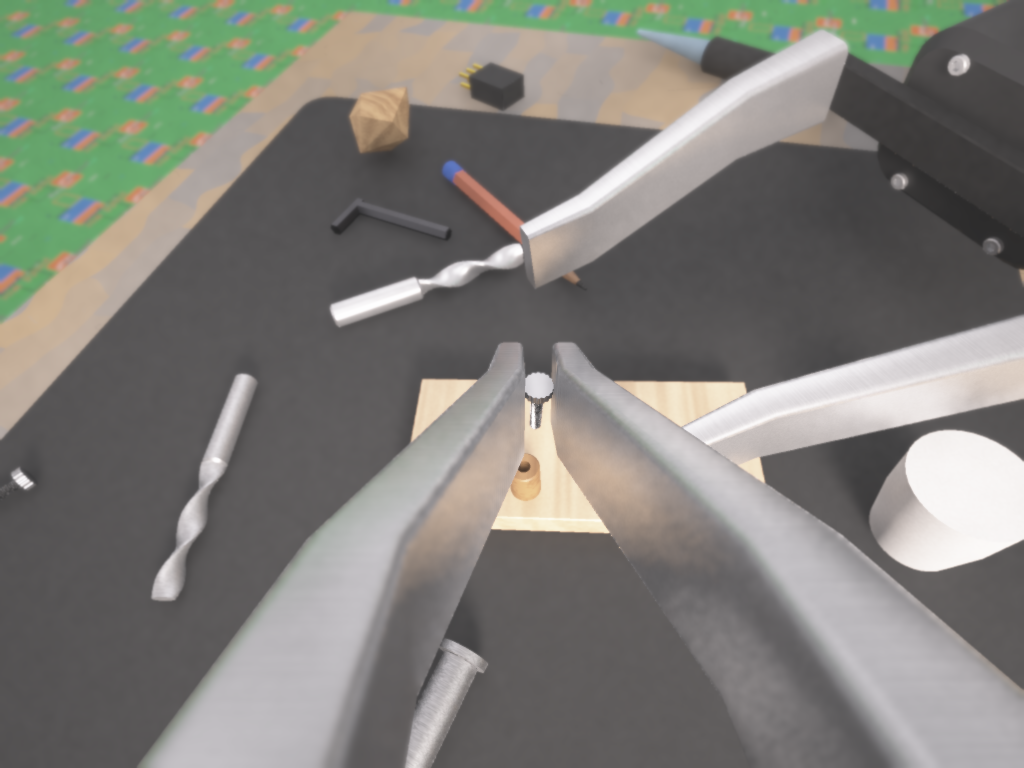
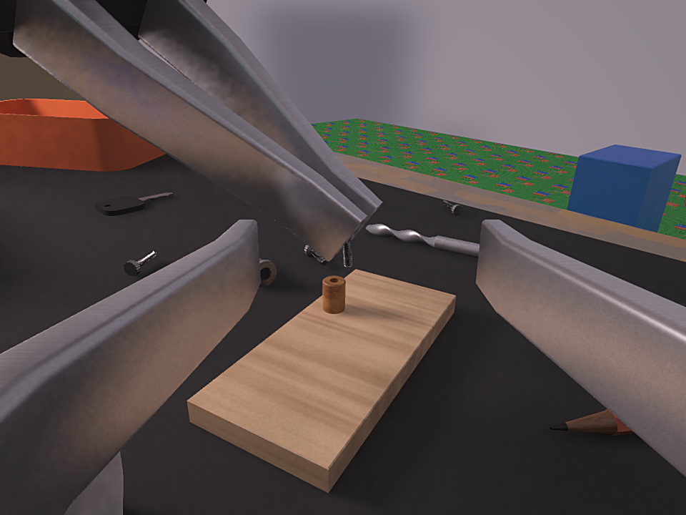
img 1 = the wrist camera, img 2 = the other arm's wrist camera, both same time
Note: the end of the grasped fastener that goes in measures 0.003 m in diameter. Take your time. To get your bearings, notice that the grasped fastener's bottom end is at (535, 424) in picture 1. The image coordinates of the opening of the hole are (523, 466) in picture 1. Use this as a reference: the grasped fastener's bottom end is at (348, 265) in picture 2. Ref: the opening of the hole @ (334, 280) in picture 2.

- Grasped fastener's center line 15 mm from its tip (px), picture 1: (537, 391)
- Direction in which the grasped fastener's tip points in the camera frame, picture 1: [0.00, 0.55, 0.83]
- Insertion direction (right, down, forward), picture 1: [0.07, 0.58, 0.81]
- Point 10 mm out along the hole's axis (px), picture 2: (334, 255)
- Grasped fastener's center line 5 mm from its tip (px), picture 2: (347, 252)
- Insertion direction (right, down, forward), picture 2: [-0.02, 0.91, 0.41]
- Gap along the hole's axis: 9 mm
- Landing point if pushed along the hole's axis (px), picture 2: (347, 288)
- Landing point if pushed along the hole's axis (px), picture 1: (536, 442)

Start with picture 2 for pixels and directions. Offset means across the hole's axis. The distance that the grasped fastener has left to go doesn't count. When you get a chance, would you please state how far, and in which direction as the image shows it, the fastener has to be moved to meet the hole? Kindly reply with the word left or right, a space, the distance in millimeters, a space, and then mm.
left 5 mm

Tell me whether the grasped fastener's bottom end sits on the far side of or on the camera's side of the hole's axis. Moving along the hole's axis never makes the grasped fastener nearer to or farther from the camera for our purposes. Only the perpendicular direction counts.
Camera's side

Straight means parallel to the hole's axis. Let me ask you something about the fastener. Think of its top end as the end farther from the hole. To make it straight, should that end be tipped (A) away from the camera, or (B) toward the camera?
A

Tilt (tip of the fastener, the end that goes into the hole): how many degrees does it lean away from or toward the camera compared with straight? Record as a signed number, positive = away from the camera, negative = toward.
3°
